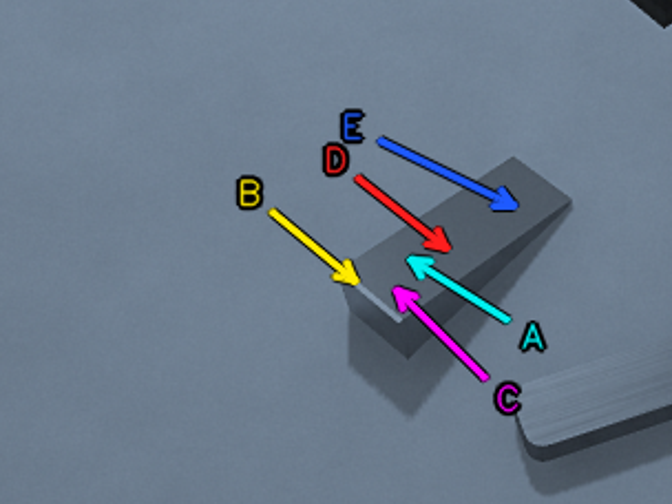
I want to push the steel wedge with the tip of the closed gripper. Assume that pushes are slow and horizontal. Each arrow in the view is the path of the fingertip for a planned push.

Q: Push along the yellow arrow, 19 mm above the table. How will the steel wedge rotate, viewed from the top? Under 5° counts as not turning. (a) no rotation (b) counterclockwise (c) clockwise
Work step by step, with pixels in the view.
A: The push goes from [272, 212] to [354, 280].
In the view, it goes mostly right.
The center of mass is at [438, 262]. Projected to the push's height, it's at [436, 248].
The push's line passes below the center of mass.
Pushing right, below the center of mass, turns it counterclockwise.
Answer: b
